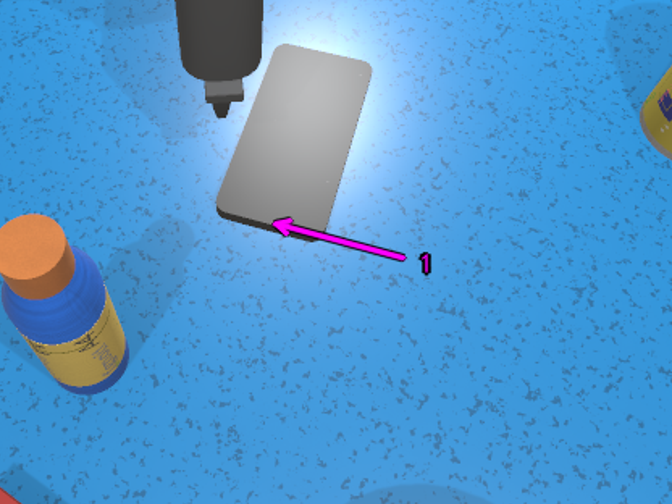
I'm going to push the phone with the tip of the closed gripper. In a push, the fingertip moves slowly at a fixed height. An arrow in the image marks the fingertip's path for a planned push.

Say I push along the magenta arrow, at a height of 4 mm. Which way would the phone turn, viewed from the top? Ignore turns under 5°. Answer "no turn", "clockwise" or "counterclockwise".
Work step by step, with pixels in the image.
The push goes from (403, 257) to (275, 223).
In the image, it goes mostly left.
The center of mass is at (297, 135).
The push's line passes below the center of mass.
Pushing left, below the center of mass, turns it clockwise.
Answer: clockwise
